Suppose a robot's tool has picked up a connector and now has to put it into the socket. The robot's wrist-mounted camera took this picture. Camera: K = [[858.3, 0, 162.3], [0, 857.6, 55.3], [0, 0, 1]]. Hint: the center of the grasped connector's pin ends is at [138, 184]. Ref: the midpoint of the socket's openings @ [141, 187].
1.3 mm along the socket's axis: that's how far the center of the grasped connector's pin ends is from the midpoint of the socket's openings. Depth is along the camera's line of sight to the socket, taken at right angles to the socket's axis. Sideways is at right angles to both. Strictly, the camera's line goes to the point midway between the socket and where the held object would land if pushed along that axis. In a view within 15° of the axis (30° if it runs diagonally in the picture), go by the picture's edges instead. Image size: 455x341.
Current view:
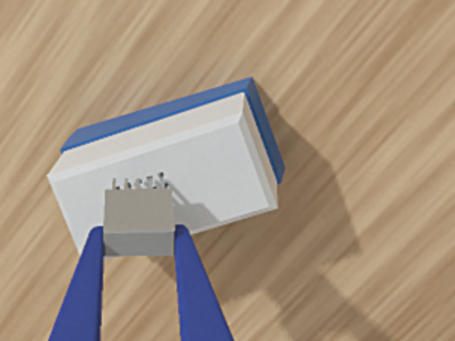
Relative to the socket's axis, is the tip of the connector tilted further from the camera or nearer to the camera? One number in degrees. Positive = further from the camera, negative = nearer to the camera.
-10
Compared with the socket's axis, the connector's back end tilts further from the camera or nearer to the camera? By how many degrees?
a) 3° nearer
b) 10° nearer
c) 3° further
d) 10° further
d
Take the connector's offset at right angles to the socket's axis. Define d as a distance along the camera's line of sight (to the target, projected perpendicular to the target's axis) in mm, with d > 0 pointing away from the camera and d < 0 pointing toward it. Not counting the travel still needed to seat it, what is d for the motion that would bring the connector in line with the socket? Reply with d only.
1.1
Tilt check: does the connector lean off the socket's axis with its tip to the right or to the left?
Left
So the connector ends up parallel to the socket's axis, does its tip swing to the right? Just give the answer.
Yes
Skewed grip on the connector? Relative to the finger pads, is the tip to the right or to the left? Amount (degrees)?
0°
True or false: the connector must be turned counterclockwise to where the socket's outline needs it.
True
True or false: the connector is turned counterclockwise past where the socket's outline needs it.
False
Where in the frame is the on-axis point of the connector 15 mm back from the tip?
[139, 226]
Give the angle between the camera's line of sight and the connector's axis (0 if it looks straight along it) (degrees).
34°
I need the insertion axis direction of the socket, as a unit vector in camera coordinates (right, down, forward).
[0.11, -0.21, 0.97]
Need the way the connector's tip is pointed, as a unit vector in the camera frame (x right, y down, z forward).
[-0.03, -0.43, 0.90]
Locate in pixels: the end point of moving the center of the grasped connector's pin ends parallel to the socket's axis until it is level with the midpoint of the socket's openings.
[139, 182]
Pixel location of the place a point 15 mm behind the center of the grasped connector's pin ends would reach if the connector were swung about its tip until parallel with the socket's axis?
[127, 211]
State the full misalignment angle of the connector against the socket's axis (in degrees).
16°
